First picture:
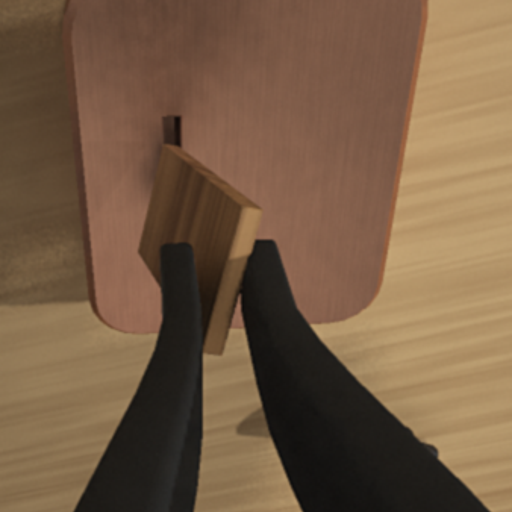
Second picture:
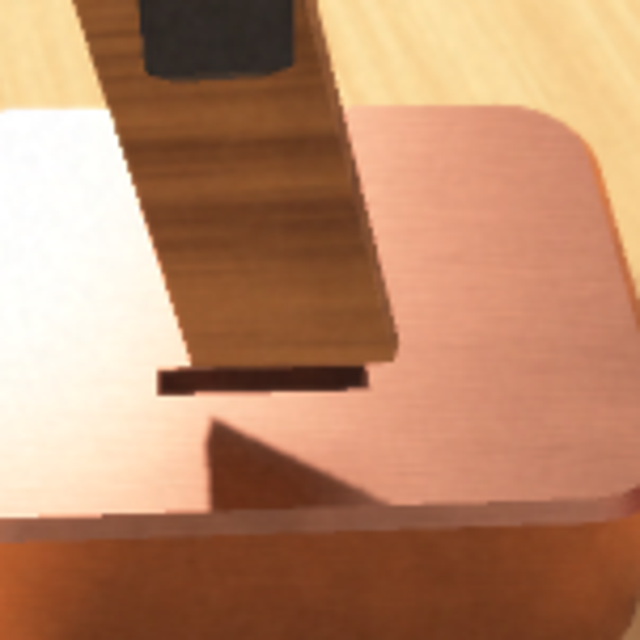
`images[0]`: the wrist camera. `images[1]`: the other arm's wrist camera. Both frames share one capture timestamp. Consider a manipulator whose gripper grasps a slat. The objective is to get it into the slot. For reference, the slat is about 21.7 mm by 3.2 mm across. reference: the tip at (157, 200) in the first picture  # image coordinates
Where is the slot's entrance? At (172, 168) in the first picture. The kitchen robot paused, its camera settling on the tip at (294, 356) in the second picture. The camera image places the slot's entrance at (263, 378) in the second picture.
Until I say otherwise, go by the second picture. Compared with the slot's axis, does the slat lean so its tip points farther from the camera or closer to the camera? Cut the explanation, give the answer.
closer

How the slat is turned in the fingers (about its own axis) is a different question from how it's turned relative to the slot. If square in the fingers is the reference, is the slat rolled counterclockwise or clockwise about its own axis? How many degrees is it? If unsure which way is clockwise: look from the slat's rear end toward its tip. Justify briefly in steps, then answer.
Across its tip, its midline runs from (196, 358) to (397, 354)
Square in the fingers, that would run from (192, 376) to (398, 335)
So it's rolled about 16° clockwise
So: 16° clockwise

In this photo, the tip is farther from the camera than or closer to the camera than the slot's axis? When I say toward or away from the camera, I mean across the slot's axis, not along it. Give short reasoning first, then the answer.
The second picture: tip at (294, 356), slot at (263, 378)
The first picture: tip at (157, 200), slot at (172, 168)
Let g be the gap along the axis, d the offset away from the second picture's camera, and s the offset to the right in the second picture
s ≈ 3.2 mm
In the second picture it looks 2.5 mm out along the axis: 0.67 g + 0.74 d - 0.01 s = 2.5
In the first picture it looks -3.8 mm across the axis (right is positive): 0.97 d - 0.24 s = -3.8
Solving: g = 7.2 mm, d = -3.1 mm
So: closer

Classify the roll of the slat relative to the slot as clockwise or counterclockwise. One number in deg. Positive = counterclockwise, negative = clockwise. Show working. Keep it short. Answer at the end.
Across its tip, its midline runs from (196, 358) to (397, 354)
Matched to the slot, that would run from (192, 378) to (398, 333)
So it's rolled about 17° clockwise
So: -17

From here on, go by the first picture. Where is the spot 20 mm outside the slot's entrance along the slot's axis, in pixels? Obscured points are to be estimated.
(181, 221)

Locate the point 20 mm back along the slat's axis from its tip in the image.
(183, 229)

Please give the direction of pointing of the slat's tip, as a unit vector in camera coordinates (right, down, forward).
[-0.19, -0.32, 0.93]

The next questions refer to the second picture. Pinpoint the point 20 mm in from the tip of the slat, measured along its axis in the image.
(249, 198)

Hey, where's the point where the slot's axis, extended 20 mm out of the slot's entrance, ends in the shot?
(270, 244)

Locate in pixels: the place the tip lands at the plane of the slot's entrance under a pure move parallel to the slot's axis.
(291, 402)

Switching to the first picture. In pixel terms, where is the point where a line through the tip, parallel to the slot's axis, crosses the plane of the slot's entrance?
(155, 181)

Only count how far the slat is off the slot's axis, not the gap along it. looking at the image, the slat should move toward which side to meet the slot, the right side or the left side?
the right side

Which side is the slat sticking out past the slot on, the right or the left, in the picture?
left
